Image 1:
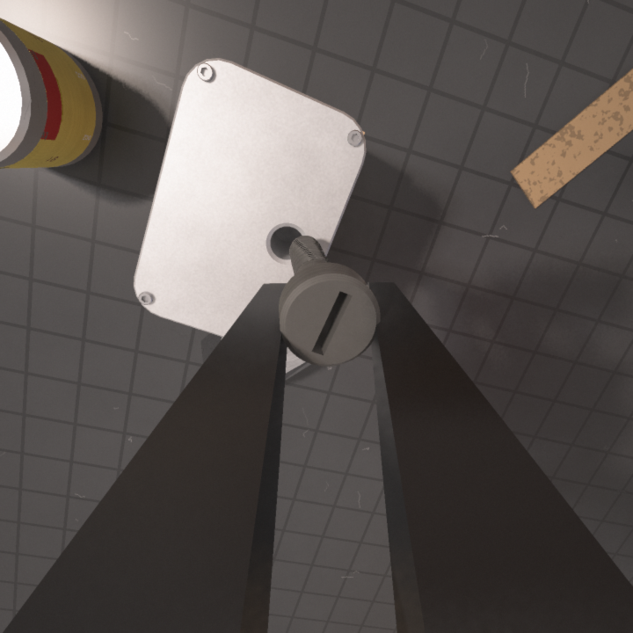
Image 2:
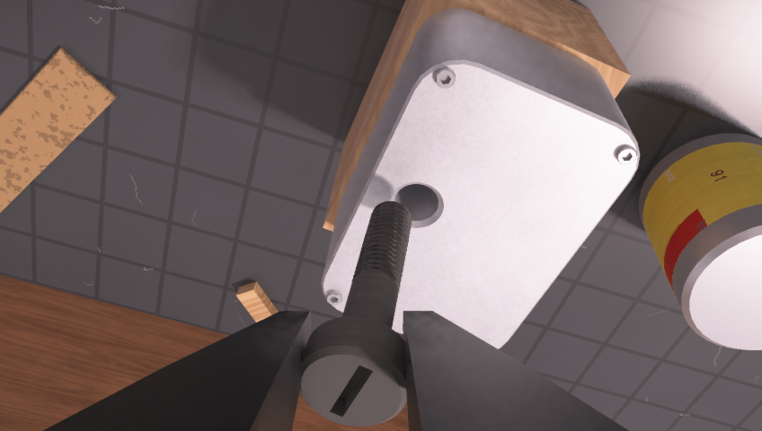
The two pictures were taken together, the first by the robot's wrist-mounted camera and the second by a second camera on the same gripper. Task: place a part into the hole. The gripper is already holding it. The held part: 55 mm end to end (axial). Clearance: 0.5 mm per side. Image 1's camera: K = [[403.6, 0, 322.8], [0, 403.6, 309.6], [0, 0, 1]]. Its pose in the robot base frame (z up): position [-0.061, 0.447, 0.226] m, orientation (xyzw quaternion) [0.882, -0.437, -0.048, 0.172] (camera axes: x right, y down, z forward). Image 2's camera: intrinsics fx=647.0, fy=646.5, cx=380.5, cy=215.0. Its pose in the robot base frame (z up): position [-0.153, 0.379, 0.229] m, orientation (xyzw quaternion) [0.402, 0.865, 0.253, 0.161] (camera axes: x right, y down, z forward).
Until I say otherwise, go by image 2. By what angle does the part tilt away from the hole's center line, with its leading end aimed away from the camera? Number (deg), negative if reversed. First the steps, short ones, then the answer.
If it were straight, the part would be seen about 35° from end-on
It's seen about 33° from end-on
Its back end leans 35 - 33 = 2° toward the camera, so its leading end points away from the camera
So: 2
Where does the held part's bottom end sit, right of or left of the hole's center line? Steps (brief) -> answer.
Leading end at (391, 217), hole at (416, 205)
Gap along the axis ≈ 6.9 mm
Pushed straight in, it lands at (393, 201)
Its miss has a component of 23.1 px left
Scale that way ≈ 4.06 px/mm
Offset = 23.1 / 4.06 = 5.7 mm
So: Left
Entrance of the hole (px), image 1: (287, 244)
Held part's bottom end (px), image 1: (305, 250)
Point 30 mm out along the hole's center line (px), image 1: (284, 266)
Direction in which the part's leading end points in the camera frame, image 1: [-0.13, -0.38, 0.91]
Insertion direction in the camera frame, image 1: [-0.07, -0.34, 0.94]
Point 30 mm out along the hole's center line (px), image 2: (411, 285)
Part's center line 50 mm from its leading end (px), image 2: (355, 370)
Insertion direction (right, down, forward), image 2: [0.07, -0.57, 0.82]
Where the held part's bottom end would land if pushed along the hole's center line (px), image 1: (304, 246)
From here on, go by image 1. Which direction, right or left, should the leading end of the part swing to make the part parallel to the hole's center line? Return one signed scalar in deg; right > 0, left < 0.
4
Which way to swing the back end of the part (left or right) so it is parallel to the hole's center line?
Left
